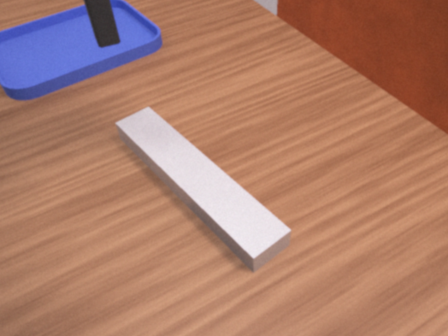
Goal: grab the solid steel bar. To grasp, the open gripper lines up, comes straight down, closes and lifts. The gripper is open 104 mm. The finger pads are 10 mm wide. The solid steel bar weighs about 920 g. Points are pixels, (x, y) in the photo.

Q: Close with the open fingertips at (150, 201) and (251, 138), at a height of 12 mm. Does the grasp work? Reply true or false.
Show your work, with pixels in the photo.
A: Way in: clear.
The fingers overlap it by 6 mm from their tips.
Width at the pads: 34 mm
Once gripped, the pads press on it head-on.
Weight: about 920 g
Center of mass: (193, 177), 0 mm horizontally from the middle of where it's gripped
The pads can hold that.
Answer: true
